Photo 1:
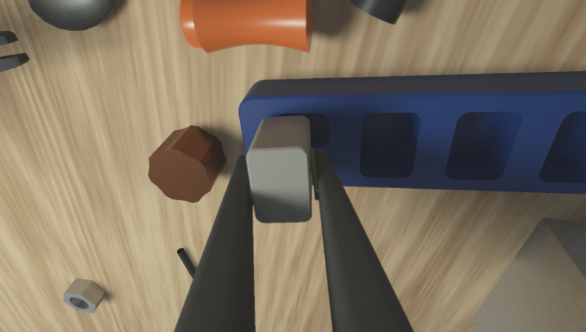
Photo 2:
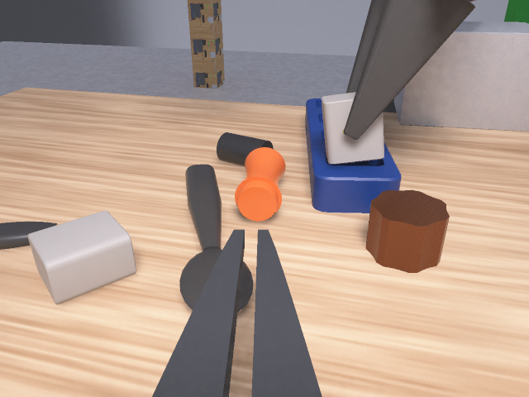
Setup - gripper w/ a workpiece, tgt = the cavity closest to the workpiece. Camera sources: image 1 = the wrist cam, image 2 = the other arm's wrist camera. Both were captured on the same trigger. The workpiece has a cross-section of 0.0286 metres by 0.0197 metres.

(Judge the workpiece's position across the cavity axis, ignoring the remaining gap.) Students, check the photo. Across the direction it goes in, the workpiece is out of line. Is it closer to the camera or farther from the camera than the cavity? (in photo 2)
Closer
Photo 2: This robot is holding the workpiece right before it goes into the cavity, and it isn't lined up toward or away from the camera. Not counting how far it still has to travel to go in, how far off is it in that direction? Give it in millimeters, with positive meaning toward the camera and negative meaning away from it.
+6.5 mm
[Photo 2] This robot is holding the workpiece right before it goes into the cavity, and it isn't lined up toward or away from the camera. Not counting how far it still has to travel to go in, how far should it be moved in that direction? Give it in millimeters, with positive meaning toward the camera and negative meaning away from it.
-6.5 mm
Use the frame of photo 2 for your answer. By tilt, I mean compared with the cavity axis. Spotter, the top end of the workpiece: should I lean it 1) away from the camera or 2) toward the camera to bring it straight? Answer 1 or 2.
2
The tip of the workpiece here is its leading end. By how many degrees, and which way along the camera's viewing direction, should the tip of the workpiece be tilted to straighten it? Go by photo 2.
4.6° away from the camera
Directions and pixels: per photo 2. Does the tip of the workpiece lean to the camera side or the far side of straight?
It leans to the camera side, by 4.6°.
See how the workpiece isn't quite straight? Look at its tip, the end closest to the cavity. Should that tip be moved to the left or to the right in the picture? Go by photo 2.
Left
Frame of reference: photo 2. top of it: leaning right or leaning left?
left
